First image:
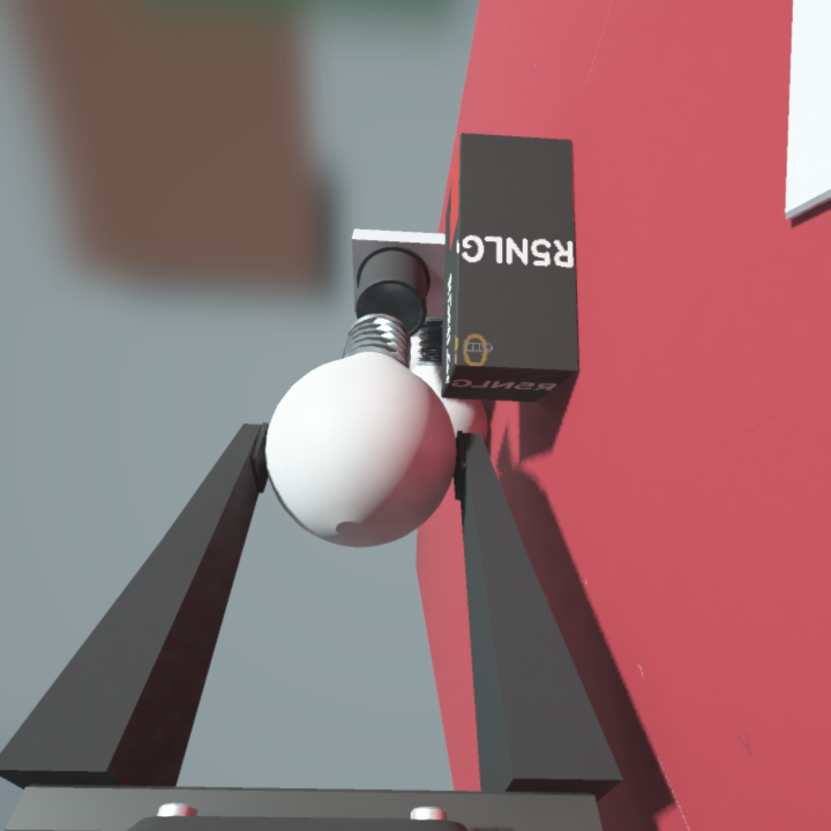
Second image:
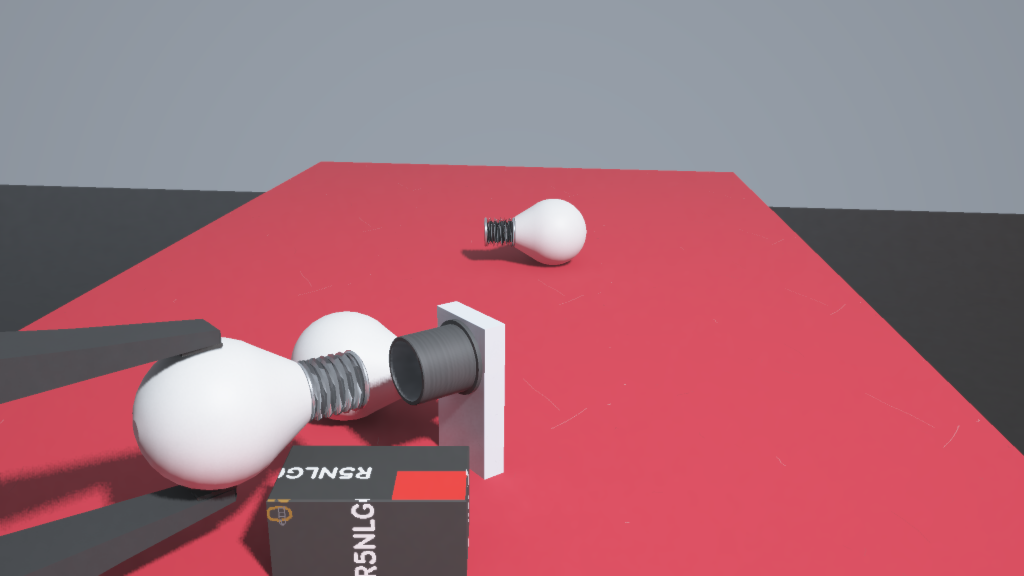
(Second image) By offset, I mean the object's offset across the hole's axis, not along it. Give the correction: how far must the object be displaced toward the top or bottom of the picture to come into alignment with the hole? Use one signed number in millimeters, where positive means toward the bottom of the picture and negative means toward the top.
+2.2 mm
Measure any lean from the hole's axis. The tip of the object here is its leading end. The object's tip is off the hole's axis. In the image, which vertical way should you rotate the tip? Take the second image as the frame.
Up
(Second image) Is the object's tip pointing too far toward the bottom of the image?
Yes
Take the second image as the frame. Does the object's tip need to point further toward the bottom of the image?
No
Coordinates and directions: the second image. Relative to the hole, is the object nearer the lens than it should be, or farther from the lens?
Nearer
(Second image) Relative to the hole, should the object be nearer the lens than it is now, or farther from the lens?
Farther
